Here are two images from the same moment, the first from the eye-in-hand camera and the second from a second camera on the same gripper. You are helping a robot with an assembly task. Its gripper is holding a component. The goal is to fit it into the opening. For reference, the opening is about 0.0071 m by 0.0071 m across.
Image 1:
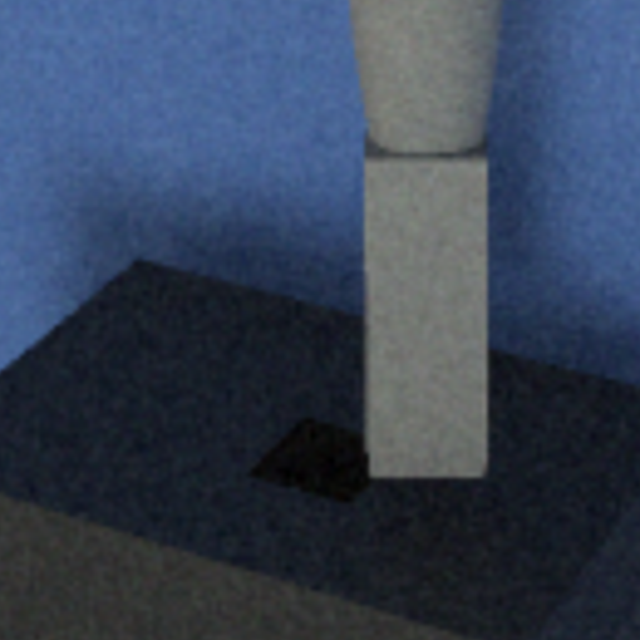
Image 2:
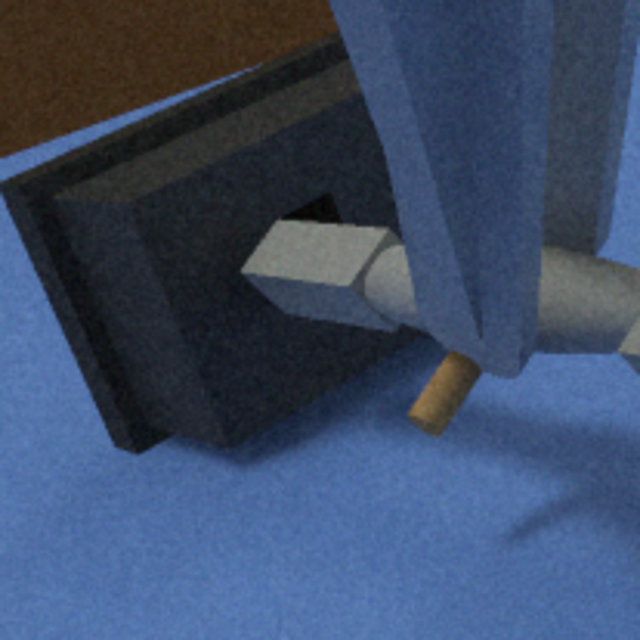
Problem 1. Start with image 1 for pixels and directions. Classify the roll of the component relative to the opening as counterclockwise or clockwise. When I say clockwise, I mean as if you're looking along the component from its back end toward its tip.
Counterclockwise
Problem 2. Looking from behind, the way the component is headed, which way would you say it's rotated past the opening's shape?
Counterclockwise.
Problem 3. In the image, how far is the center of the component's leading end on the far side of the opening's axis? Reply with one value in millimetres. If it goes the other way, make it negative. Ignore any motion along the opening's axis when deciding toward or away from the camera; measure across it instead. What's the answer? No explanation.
-2.9
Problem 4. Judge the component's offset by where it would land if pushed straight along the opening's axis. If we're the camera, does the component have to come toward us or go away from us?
away from us
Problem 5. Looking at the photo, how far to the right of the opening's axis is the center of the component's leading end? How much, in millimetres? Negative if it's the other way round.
+6.0
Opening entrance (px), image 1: (326, 459)
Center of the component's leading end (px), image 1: (427, 445)
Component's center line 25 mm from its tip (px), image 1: (426, 58)
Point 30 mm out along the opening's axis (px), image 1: (316, 1)
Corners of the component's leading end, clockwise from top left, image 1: (371, 414), (484, 414), (486, 478), (368, 478)
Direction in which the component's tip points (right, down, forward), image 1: [0.00, 0.92, 0.40]
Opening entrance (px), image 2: (315, 236)
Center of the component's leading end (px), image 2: (279, 266)
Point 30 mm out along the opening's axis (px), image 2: (488, 252)
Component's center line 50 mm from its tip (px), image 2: (602, 306)
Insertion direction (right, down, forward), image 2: [-0.62, -0.13, 0.77]
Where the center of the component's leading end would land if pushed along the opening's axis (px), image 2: (265, 264)
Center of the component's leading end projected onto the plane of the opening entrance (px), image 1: (427, 485)
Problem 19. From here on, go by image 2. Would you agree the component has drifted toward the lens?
Yes
